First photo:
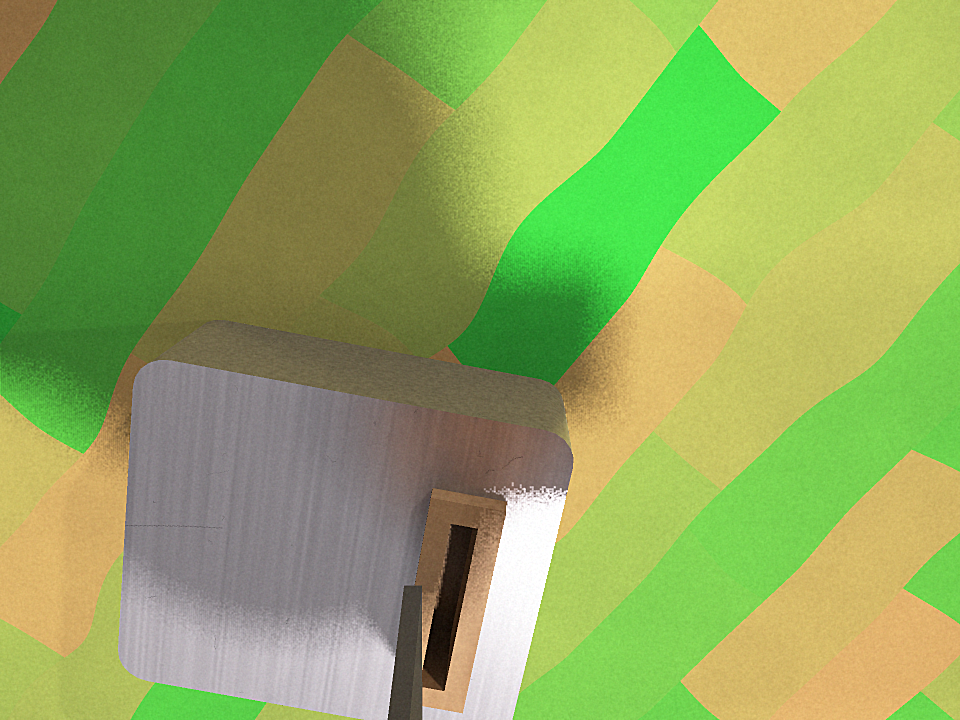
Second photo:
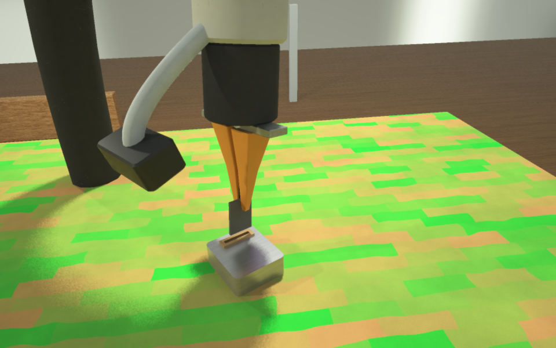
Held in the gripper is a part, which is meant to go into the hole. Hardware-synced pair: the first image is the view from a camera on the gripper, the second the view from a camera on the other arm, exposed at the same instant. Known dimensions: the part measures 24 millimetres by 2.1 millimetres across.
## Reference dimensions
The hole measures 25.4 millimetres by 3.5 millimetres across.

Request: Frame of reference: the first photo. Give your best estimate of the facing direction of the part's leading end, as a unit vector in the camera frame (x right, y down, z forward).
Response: [-0.01, -0.41, 0.91]

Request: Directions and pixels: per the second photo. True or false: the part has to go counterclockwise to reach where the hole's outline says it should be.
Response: False.

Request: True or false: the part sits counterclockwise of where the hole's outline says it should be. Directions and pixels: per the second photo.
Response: True.

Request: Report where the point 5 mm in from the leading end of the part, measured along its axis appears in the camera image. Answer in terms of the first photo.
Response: (410, 693)

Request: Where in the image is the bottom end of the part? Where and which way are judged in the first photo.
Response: (413, 661)

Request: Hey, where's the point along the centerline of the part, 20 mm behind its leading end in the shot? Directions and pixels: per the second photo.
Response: (240, 210)

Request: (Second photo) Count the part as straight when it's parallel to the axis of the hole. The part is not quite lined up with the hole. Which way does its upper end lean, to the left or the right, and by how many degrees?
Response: To the right, 3.9°

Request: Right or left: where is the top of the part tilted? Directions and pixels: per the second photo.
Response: right

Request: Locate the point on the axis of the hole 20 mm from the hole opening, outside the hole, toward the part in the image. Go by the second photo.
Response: (235, 219)

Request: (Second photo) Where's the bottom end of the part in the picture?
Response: (240, 230)

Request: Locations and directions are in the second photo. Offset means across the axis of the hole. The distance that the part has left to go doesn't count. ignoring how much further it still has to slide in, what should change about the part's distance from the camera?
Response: make it farther

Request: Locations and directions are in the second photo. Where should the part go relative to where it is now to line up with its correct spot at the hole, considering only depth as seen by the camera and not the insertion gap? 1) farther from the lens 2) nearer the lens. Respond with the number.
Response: 1

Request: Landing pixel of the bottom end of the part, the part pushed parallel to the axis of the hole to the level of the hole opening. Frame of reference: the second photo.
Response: (241, 237)

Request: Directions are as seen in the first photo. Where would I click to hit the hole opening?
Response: (447, 610)

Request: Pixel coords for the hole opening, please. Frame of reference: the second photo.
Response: (237, 237)

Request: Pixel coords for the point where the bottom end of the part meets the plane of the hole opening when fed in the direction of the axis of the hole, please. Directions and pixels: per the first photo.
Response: (420, 622)

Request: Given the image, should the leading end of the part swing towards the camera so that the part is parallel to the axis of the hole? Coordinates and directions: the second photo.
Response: No

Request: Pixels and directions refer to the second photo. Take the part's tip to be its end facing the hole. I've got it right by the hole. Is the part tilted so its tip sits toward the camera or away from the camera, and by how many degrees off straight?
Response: Tip toward the camera, 6.1°

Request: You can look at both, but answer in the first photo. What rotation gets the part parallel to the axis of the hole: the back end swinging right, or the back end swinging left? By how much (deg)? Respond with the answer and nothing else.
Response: 3.4 degrees left
